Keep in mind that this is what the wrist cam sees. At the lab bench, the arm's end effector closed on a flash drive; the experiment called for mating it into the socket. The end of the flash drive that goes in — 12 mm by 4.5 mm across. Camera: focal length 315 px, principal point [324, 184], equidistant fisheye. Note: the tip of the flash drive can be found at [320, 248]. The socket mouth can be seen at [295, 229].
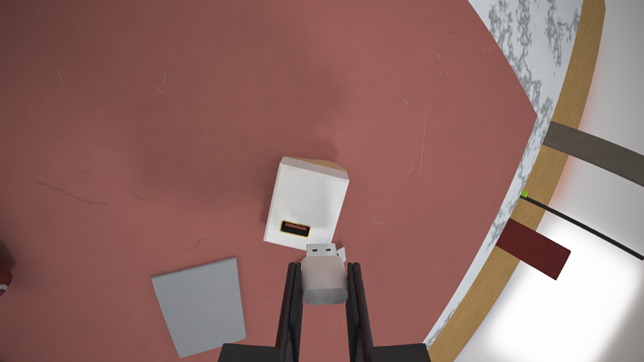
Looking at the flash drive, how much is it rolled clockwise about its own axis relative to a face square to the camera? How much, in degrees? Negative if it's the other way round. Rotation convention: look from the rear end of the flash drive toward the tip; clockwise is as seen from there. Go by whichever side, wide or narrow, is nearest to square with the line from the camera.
5
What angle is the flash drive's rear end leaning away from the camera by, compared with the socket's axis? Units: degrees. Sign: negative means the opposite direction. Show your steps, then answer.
If it were straight, the flash drive would be seen about 28° from end-on
It's seen about 30° from end-on
Its rear end leans 30 - 28 = 2° further from the camera, so its tip points nearer to the camera
=> 2
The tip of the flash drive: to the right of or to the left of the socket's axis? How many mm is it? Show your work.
Tip at [320, 248], socket at [295, 229]
Gap along the axis ≈ 11.9 mm
Pushed straight in, it lands at [320, 235]
Its miss has a component of 25.7 px to the right
Scale that way ≈ 2.24 px/mm
Offset = 25.7 / 2.24 = 11.5 mm
=> right, 11.5 mm
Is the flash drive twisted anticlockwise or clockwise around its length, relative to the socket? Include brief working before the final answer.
Across its tip, its midline runs from [306, 248] to [335, 247]
Matched to the socket, that would run from [306, 245] to [334, 250]
So it's rolled about 14° anticlockwise
=> anticlockwise
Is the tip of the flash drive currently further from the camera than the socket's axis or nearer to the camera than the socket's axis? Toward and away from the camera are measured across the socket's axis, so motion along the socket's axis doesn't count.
further
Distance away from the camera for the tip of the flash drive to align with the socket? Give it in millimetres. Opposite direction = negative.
-2.2
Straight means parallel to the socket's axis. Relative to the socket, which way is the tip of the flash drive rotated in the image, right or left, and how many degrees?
Left, 2 degrees
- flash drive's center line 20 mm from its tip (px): [323, 275]
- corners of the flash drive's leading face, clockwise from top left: [306, 243], [335, 242], [335, 252], [306, 253]
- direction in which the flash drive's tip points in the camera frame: [-0.06, -0.31, 0.95]
